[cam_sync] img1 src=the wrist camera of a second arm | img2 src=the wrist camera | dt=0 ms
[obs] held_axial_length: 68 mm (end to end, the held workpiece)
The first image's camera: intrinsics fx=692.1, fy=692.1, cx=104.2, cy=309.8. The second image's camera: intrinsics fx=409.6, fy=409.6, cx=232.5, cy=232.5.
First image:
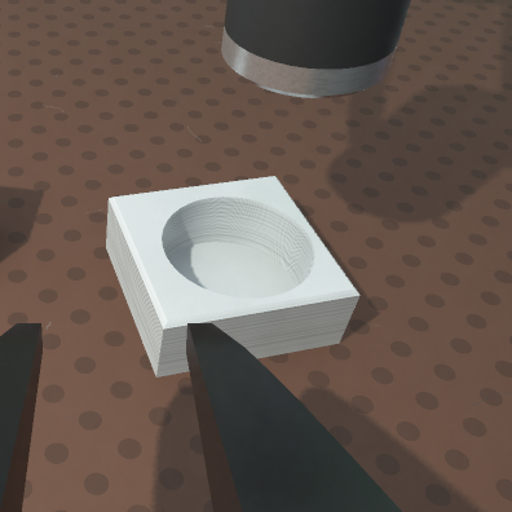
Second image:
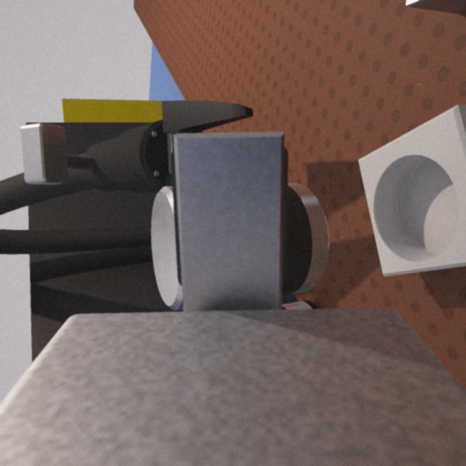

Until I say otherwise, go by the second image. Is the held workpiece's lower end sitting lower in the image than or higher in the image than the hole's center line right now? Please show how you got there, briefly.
Leading end at (299, 237), hole at (410, 209)
Gap along the axis ≈ 76.4 mm
Pushed straight in, it lands at (415, 223)
Its miss has a component of 14.6 px toward the bottom of the picture
Scale that way ≈ 1.77 px/mm
Offset = 14.6 / 1.77 = 8.2 mm
Answer: Lower
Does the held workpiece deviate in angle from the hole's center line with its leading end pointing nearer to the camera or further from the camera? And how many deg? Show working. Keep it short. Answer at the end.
If it were straight, the held workpiece would be seen about 59° from end-on
It's seen about 58° from end-on
Its rear end leans 59 - 58 = 1° nearer to the camera, so its leading end points further from the camera
Answer: 1 degree further
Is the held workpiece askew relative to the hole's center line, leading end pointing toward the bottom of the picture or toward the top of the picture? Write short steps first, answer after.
Leading end at (299, 237)
50 mm back along its center line: (203, 245)
If it were straight, that would be at (203, 249)
The difference has a component of 3.8 px toward the top of the picture
At about 2.24 px/mm, that's 3.8 / 2.24 = 1.7 mm
Its rear end leans asin(1.7 / 50) = 2° that way, so its leading end points toward the bottom of the picture
Answer: Down
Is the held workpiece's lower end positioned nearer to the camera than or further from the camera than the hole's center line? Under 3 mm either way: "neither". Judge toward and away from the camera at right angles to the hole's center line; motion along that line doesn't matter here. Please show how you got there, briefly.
The second image: leading end at (299, 237), hole at (410, 209)
The first image: leading end at (302, 59), hole at (237, 243)
Let g be the gap along the axis, d the offset away from the second image's camera, and s the offset downward in the second image
s ≈ 8.3 mm
In the second image it looks 51.5 mm out along the axis: 0.7 g + 0.72 d - 0.02 s = 51.5
In the first image it looks 62.1 mm out along the axis: 0.77 g - 0.59 d + 0.24 s = 62.1
Solving: g = 76.2 mm, d = -2.4 mm
Answer: neither
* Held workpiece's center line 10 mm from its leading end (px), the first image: (309, 29)
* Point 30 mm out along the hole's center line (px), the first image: (252, 182)
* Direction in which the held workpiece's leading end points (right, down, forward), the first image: [0.00, 0.69, 0.72]
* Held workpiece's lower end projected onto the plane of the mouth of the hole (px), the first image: (256, 239)
